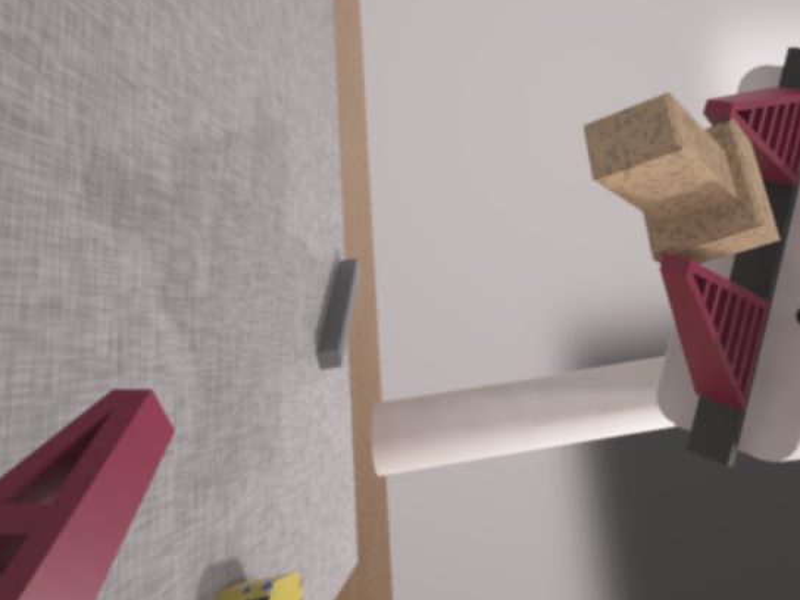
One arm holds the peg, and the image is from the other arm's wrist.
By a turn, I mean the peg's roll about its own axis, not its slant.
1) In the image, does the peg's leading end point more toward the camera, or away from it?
Toward
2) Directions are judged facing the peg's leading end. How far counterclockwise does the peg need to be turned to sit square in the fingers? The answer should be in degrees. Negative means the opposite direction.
-30
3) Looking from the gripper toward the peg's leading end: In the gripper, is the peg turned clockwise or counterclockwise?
Clockwise
